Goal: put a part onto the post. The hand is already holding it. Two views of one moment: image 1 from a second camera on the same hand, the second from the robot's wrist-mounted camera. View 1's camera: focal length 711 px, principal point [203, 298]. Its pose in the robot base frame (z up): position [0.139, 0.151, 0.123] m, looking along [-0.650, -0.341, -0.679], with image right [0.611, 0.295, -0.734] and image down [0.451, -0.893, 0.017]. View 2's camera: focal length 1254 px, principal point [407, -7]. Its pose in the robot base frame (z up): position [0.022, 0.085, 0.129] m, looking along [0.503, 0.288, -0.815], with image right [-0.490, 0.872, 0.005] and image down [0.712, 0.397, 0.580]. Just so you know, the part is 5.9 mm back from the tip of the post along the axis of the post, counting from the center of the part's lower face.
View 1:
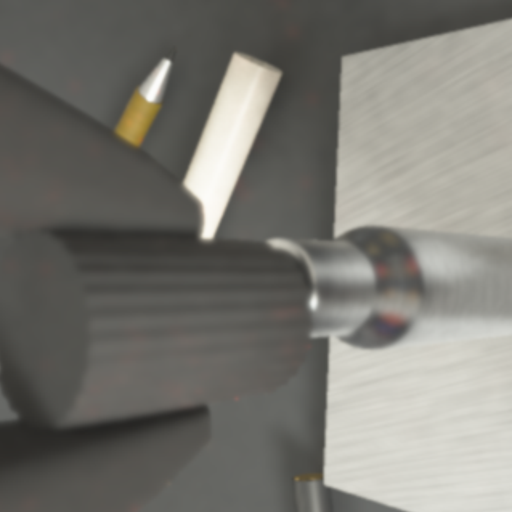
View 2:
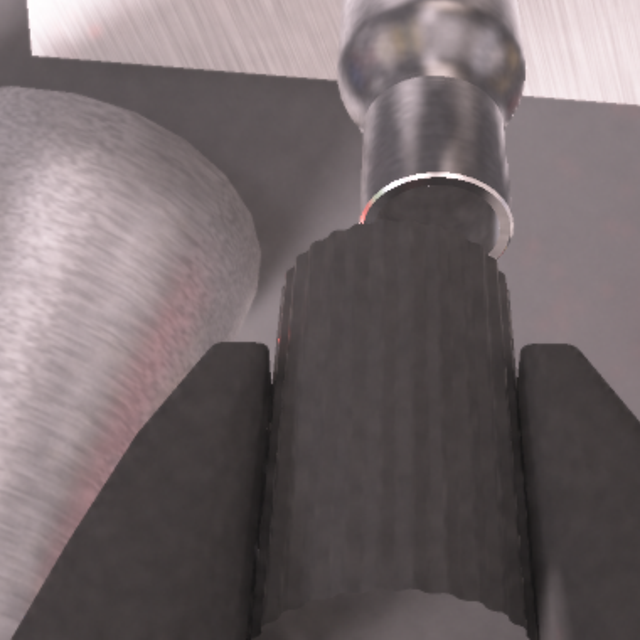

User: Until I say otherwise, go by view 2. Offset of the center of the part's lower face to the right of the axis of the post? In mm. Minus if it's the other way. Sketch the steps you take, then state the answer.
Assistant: Leading end at [395, 299], post at [436, 230]
Gap along the axis ≈ 5.9 mm
Pushed straight on, it lands at [395, 244]
Its miss has a component of 41.2 px to the left
Scale that way ≈ 12.14 px/mm
Offset = 41.2 / 12.14 = 3.4 mm
Answer: -3.4
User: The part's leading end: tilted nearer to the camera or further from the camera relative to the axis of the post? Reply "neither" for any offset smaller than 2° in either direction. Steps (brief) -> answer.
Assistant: If it were straight, the part would be seen about 49° from end-on
It's seen about 49° from end-on
Its tail end leans 49 - 49 = 0°
Answer: neither
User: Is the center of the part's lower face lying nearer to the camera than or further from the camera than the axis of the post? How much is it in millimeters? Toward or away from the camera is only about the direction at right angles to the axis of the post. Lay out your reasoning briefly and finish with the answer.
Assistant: View 2: leading end at [395, 299], post at [436, 230]
View 1: leading end at [252, 317], post at [274, 289]
Let g be the gap along the axis, d the offset away from view 2's camera, and s the offset to the right in view 2
s ≈ -3.4 mm
In view 2 it looks 5.2 mm out along the axis: 0.72 g + 0.69 d + 0.02 s = 5.2
In view 1 it looks 2.6 mm out along the axis: 0.66 g - 0.75 d + 0.04 s = 2.6
Solving: g = 5.9 mm, d = 1.5 mm
Answer: further, 1.5 mm
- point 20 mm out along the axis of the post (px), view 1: [148, 290]
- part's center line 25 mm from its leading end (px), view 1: [68, 327]
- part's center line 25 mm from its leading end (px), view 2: [393, 611]
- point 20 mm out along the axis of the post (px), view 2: [443, 443]
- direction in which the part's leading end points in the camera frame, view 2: [0.00, -0.58, 0.81]
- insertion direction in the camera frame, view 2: [-0.01, -0.58, 0.81]
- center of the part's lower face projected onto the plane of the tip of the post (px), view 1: [285, 315]
